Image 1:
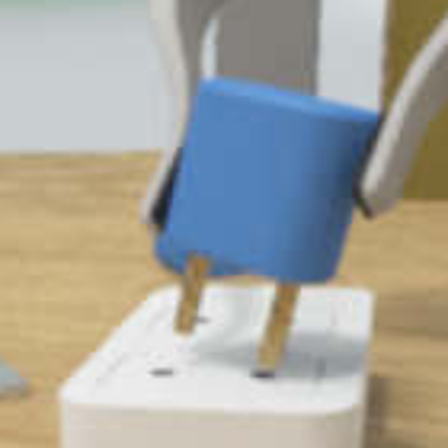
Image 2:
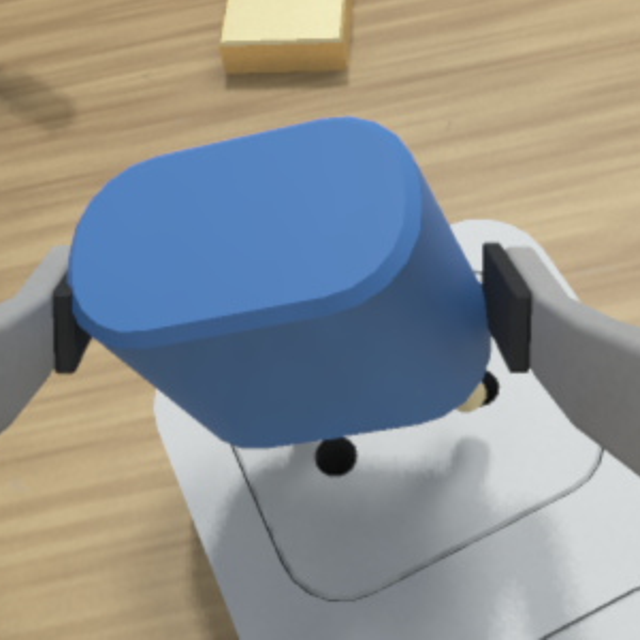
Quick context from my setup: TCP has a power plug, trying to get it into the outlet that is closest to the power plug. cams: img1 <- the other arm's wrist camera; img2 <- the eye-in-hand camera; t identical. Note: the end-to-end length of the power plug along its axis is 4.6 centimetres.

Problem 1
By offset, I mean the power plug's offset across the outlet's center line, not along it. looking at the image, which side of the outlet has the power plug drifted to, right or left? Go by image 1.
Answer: right
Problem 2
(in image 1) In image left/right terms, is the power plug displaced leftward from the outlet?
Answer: No
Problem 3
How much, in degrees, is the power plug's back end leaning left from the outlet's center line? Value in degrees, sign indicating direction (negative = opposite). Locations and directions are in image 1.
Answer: -13
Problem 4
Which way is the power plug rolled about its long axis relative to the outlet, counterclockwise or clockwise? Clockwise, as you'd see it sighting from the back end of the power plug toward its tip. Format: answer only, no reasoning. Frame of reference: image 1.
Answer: Clockwise
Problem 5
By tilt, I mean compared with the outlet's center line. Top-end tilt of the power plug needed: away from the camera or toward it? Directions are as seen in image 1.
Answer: The top end needs tilting 2° away from the camera.
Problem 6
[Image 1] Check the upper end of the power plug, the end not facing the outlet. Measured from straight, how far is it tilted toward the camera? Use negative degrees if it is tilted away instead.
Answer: 2°
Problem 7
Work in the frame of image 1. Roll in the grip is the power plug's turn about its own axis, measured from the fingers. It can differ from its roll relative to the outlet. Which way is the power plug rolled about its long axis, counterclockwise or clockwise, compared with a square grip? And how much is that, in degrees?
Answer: Counterclockwise, 2°
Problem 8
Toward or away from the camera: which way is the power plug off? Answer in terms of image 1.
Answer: Toward the camera
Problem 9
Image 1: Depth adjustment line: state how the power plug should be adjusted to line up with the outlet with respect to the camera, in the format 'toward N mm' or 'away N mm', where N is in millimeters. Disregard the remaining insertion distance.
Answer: away 0.6 mm
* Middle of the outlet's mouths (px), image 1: [211, 373]
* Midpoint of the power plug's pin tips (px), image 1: [223, 349]
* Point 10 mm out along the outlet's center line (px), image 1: [212, 322]
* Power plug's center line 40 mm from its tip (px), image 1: [279, 133]
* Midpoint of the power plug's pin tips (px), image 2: [387, 408]
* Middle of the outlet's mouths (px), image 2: [408, 421]
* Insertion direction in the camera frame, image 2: [0.12, 0.63, 0.77]
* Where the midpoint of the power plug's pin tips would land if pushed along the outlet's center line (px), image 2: [390, 427]
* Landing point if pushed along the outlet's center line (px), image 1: [223, 374]
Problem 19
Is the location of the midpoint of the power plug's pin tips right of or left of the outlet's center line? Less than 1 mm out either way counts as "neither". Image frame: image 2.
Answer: Left
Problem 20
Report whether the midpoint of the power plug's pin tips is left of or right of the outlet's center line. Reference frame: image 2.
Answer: Left
